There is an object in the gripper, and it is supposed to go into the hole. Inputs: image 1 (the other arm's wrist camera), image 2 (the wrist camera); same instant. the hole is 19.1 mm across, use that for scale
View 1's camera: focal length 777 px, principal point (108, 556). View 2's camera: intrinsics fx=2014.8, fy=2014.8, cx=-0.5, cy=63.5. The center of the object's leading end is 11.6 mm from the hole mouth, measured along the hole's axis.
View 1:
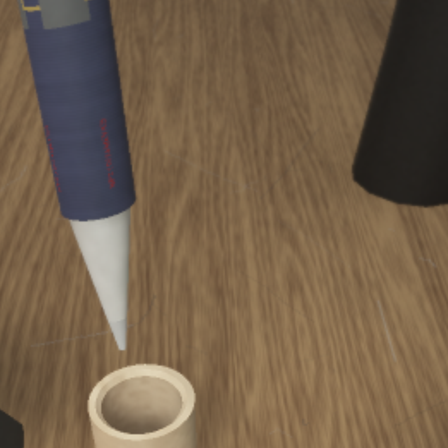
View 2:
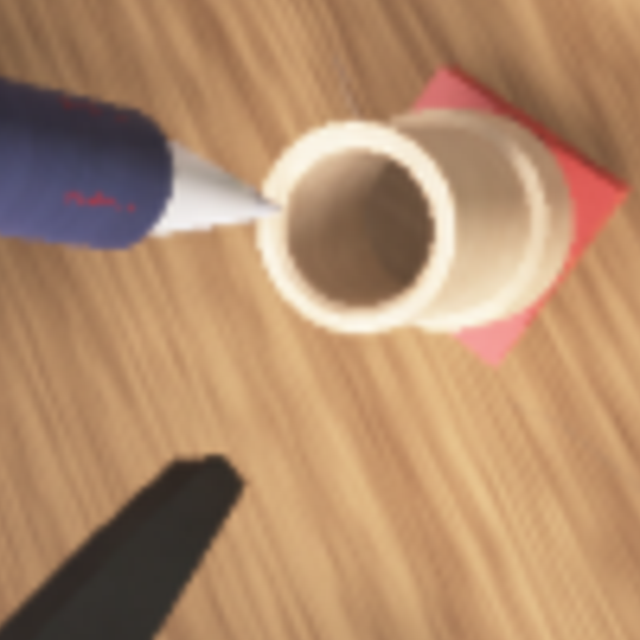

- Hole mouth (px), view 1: (141, 400)
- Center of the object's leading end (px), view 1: (122, 348)
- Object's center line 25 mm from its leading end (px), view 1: (103, 238)
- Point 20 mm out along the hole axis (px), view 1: (133, 331)
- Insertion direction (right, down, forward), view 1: [0.12, 0.57, 0.81]
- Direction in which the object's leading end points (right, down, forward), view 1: [0.16, 0.70, 0.69]
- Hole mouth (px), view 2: (354, 227)
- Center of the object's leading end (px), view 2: (274, 208)
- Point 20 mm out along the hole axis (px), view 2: (286, 234)
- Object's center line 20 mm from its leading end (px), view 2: (177, 190)
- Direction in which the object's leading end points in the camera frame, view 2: [0.63, 0.15, 0.76]
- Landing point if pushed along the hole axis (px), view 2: (314, 205)
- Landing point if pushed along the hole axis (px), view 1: (127, 387)
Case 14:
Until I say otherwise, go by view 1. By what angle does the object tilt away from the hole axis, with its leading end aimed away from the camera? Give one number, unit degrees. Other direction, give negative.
-10
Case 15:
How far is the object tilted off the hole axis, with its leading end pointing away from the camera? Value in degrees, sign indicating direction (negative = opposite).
-10
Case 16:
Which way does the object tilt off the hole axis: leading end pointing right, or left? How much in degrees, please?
2 deg right
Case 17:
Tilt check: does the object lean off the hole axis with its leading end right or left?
Right
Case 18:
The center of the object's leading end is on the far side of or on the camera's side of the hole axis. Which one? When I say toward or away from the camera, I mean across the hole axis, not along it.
Far side
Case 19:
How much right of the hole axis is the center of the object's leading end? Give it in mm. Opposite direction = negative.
-2.7
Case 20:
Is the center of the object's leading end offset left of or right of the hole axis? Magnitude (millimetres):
2.7 mm left
